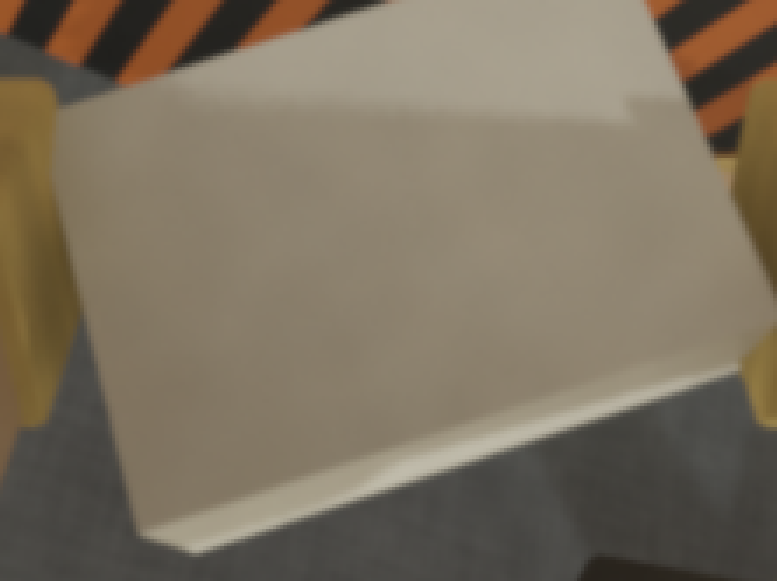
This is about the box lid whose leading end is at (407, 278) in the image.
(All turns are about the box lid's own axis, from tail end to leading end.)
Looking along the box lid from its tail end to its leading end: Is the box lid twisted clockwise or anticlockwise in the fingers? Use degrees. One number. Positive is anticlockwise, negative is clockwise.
18
